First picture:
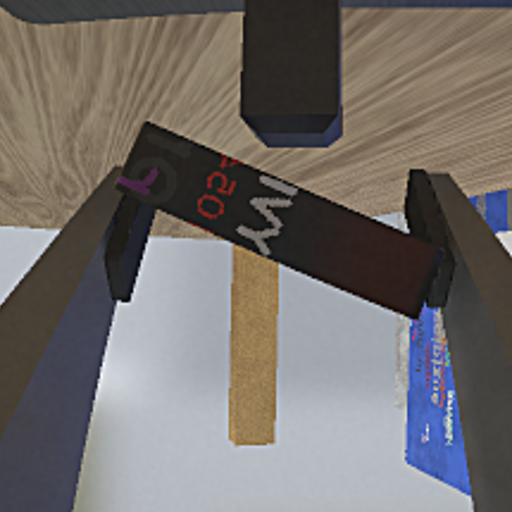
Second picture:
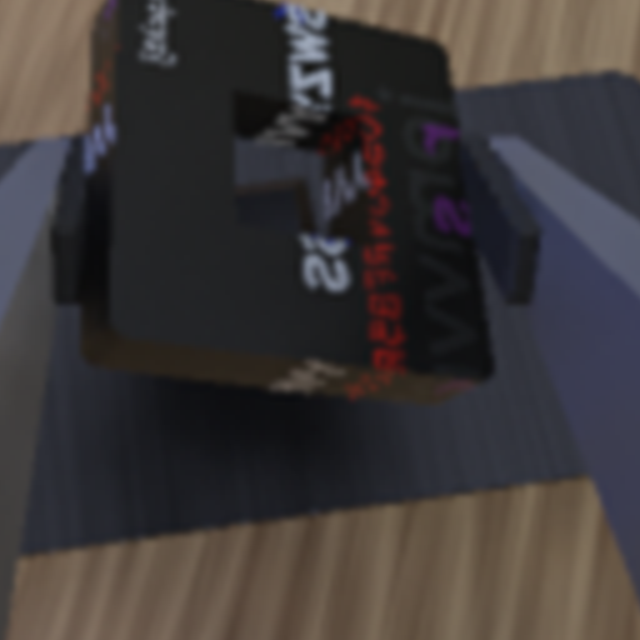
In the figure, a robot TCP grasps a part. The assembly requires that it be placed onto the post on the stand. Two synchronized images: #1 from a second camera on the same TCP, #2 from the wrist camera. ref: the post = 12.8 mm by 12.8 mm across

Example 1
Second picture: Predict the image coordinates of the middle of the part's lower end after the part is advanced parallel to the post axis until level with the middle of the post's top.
(259, 233)
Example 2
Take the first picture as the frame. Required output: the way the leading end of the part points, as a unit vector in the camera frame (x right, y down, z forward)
[0.40, -0.91, 0.14]
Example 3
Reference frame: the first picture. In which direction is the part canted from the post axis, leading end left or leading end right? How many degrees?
22° right
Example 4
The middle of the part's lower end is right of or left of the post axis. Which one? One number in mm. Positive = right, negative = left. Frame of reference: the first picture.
0
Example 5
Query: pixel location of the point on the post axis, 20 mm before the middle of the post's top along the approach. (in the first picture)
(291, 288)
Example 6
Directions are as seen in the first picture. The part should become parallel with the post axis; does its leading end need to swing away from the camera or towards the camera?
away
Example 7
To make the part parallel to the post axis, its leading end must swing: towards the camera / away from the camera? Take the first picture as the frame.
away
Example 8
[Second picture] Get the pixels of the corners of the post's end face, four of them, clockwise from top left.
(210, 198), (293, 188), (308, 266), (223, 277)
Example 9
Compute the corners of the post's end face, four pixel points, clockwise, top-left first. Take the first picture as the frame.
(256, 133), (323, 133), (327, 147), (266, 147)
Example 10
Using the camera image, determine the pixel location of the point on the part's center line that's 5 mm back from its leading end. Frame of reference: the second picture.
(286, 182)
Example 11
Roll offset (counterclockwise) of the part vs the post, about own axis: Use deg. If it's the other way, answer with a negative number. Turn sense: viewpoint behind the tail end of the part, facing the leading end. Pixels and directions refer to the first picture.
-8
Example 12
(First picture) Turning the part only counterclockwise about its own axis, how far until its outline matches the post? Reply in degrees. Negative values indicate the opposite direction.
8
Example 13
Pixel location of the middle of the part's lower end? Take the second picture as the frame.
(263, 204)
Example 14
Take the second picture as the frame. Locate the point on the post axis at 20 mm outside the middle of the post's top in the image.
(271, 148)
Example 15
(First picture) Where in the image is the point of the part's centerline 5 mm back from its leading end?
(277, 231)
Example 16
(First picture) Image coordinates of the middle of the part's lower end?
(292, 197)
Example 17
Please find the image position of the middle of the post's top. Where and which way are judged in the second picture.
(258, 231)
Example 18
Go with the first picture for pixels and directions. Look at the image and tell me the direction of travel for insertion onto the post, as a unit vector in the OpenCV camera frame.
[0.02, -0.98, 0.21]
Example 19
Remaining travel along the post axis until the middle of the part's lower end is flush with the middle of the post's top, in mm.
8 mm
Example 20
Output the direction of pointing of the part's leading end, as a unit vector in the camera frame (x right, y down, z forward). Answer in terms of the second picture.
[-0.38, 0.46, 0.80]
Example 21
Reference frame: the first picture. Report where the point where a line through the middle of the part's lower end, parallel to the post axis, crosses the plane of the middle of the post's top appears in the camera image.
(293, 140)
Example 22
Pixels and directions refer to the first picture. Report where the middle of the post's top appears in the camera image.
(293, 140)
